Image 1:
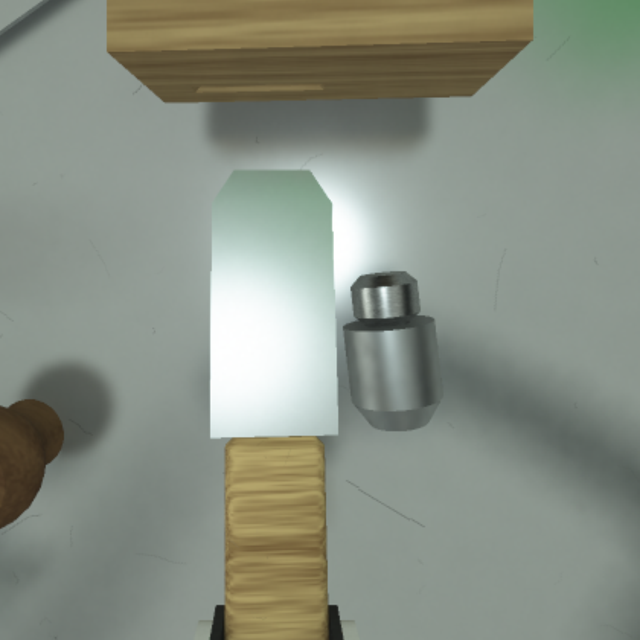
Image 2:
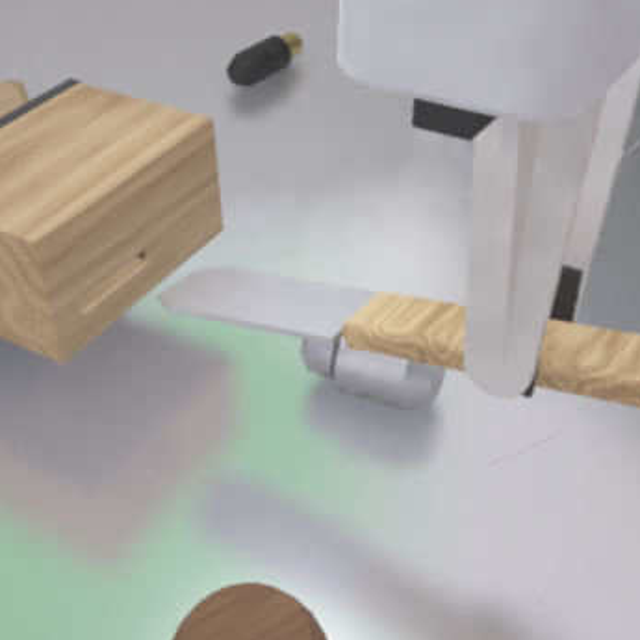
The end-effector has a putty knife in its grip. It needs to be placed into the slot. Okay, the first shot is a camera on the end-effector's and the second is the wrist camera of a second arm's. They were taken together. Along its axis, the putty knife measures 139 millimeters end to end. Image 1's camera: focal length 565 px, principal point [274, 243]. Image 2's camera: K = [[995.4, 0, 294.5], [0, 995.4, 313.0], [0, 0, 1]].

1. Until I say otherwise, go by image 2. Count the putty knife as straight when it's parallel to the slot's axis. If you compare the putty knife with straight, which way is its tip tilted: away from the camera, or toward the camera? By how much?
Away from the camera, 6 degrees

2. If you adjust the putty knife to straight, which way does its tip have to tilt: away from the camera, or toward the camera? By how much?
Toward the camera, 6 degrees

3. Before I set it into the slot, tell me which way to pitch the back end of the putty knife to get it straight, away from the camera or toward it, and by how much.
Away from the camera by 6°

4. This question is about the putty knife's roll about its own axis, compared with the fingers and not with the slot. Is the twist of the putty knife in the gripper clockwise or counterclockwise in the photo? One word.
clockwise

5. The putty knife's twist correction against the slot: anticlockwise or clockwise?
The twist correction is anticlockwise.

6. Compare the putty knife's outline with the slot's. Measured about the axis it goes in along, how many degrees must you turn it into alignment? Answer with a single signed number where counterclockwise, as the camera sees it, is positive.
+8 degrees

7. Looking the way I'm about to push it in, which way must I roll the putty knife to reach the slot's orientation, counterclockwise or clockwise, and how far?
Counterclockwise, 8°.

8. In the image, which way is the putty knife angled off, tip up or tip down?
Tip down

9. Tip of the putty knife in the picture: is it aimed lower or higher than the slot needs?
lower

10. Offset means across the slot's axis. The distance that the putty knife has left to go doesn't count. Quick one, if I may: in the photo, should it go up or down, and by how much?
Down, 5 mm

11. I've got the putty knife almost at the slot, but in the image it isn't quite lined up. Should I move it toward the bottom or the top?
bottom

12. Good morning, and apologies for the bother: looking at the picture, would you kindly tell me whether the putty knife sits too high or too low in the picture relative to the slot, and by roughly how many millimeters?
Too high, by 5 mm
